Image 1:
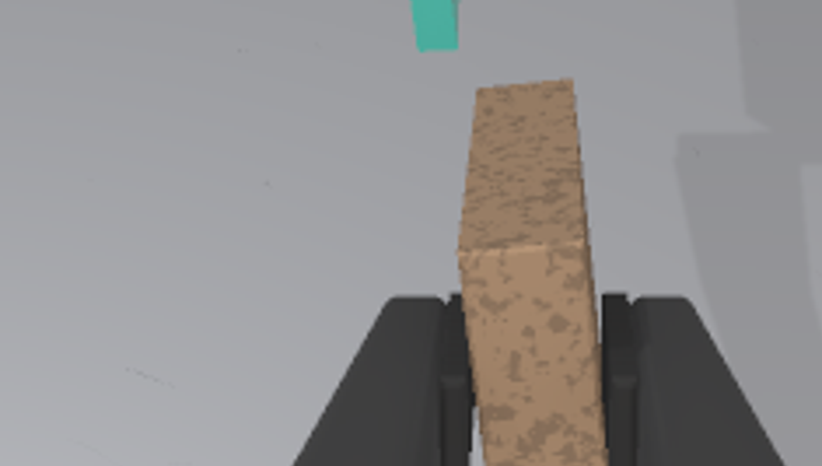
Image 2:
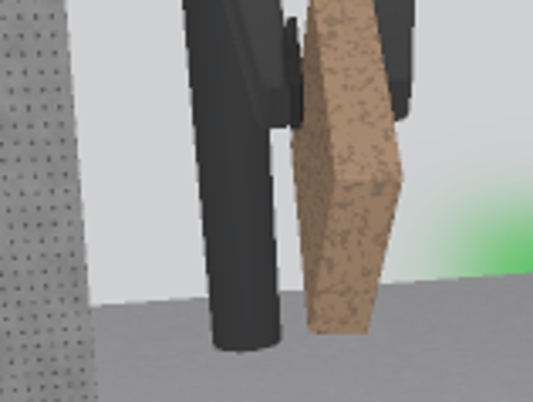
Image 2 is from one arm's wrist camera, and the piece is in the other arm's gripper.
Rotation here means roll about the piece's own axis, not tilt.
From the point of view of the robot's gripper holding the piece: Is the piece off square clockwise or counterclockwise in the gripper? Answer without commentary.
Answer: counterclockwise

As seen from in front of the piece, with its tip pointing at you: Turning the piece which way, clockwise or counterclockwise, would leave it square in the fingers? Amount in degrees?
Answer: 6 degrees counterclockwise
